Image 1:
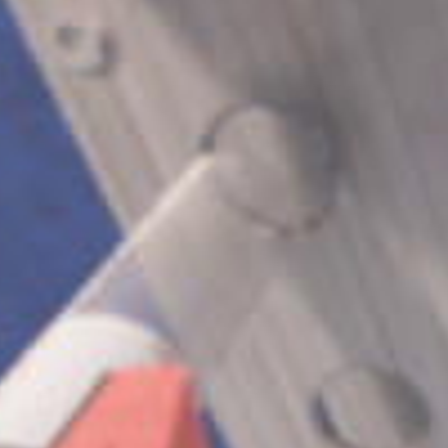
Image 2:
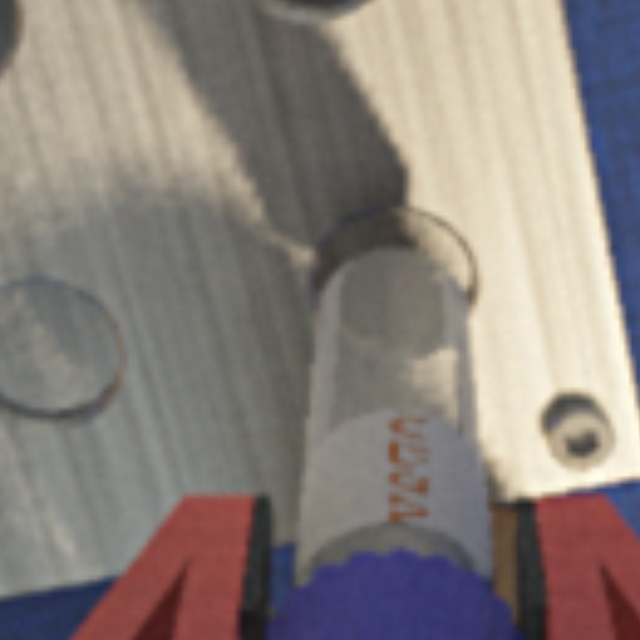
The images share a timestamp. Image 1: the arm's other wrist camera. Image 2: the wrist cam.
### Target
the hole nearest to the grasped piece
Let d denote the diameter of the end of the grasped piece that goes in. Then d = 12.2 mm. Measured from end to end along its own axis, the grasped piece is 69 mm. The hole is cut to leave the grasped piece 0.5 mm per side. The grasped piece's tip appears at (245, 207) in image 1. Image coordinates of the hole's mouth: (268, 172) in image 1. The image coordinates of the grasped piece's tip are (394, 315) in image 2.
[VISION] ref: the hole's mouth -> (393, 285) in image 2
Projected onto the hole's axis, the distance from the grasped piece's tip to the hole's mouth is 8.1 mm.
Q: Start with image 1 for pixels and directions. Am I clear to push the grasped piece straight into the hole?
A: Not yet. Tilt the grasped piece's tail end 4° up in the image, pivoting on its tip. Move the grasped piece 0.9 mm up in the image. Then slide it straight in.
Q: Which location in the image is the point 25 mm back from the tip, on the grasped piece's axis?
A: (156, 329)
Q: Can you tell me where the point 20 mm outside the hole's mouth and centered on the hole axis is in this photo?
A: (204, 242)
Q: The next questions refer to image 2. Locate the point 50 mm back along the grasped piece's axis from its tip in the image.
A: (394, 608)
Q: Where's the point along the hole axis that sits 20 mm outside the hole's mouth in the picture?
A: (392, 391)
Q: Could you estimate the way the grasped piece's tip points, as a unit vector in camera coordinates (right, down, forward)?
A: [0.00, -0.39, 0.92]
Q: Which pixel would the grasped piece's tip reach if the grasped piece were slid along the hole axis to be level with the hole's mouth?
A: (394, 275)
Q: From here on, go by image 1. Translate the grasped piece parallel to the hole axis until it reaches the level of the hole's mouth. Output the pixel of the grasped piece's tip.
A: (269, 180)
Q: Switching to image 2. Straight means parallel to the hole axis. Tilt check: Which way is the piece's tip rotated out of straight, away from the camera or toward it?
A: The tip is rotated 4° away from the camera.
